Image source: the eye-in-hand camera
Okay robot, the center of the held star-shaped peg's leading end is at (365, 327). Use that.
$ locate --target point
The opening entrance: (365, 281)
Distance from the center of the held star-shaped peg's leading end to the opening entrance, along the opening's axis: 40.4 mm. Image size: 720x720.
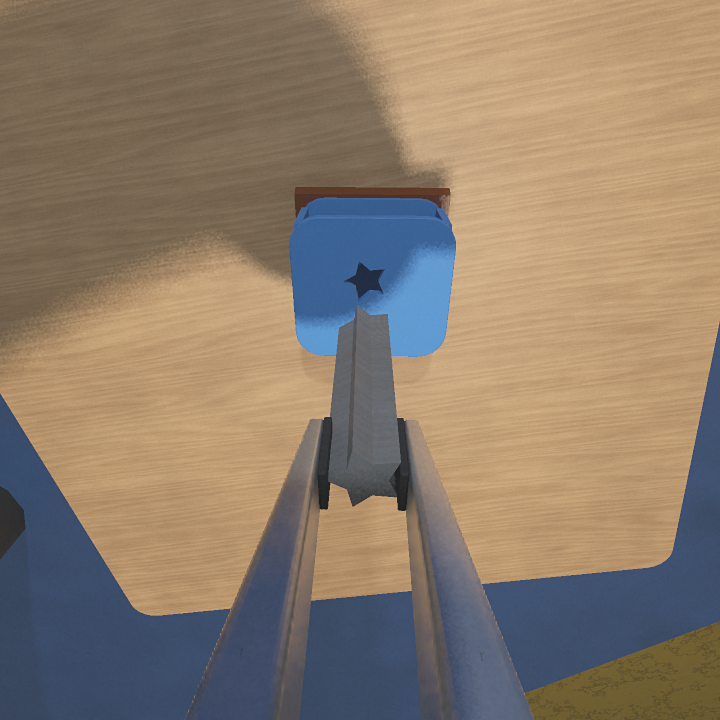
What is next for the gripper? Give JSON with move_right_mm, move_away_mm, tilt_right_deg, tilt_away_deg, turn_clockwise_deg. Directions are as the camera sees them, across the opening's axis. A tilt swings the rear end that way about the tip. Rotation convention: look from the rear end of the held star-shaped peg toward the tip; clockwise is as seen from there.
{"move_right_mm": 0.0, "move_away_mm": -0.2, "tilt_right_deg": 0, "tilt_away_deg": -1, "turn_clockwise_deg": 0}
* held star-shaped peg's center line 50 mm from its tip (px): (365, 422)
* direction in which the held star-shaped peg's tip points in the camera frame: [0.01, -0.54, 0.84]
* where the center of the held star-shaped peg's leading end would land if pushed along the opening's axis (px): (365, 282)
